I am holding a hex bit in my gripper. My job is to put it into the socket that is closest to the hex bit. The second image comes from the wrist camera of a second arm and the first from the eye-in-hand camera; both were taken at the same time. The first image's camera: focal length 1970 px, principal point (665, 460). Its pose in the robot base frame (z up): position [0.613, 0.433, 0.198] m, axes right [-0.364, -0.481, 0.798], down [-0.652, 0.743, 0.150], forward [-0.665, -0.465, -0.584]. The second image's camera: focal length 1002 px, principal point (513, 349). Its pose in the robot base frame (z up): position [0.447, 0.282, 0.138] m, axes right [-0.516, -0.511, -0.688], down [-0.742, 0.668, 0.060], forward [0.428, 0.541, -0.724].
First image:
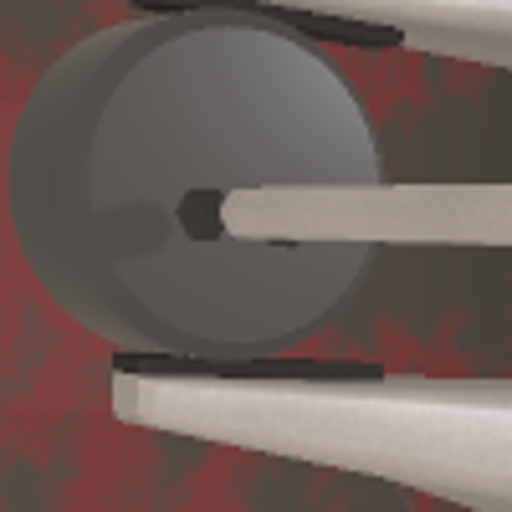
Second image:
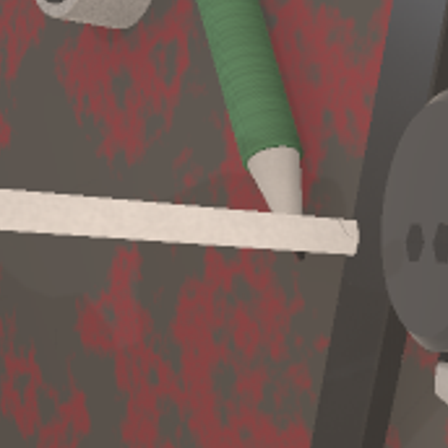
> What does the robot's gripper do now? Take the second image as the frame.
It's lined up and straight, so push it straight in.
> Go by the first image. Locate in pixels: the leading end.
(242, 213)
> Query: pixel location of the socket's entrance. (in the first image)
(204, 213)
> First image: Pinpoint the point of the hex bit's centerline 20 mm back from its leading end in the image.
(347, 214)
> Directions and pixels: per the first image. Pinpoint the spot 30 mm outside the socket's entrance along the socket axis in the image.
(356, 214)
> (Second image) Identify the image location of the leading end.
(353, 237)
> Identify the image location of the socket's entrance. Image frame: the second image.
(414, 242)
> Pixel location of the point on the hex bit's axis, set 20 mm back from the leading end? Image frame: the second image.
(191, 224)
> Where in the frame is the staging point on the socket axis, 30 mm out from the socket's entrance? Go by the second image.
(177, 223)
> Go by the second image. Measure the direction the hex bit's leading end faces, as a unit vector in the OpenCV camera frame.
[0.86, 0.02, 0.51]
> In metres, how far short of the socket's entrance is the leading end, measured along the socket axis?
0.008 m
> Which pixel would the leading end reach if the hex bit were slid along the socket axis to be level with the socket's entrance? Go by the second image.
(414, 242)
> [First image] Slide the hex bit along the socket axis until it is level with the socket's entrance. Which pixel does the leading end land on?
(204, 213)
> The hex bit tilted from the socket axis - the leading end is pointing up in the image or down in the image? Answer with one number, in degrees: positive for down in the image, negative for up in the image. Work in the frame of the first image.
0
